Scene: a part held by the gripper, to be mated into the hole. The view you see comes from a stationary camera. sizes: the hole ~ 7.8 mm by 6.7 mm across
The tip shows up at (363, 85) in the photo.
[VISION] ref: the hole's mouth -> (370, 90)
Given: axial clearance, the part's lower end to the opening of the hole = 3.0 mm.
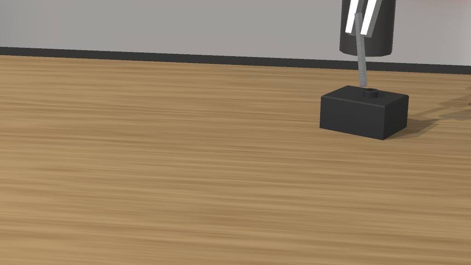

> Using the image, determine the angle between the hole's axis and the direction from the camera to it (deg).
76
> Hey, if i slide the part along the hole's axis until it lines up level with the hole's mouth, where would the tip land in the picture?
(363, 89)
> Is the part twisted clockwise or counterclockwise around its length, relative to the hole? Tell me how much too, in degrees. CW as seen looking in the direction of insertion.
Unclear from this view: probably between 27 deg clockwise and 27 deg counterclockwise. A closer look or another angle would help.
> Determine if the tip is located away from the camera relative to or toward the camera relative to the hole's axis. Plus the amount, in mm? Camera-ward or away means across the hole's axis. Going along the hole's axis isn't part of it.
Hard to tell from this view: probably between 3 mm toward and 11 mm away. A closer look or another angle would help.
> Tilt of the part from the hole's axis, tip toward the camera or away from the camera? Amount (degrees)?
3 deg toward
